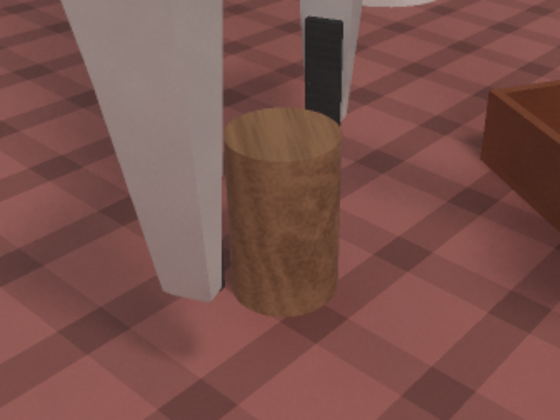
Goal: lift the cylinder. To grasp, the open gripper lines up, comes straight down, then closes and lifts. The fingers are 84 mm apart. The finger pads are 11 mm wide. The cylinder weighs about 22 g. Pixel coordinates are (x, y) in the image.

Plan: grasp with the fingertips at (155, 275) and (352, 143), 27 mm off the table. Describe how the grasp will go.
It's held firmly, and lifts cleanly.
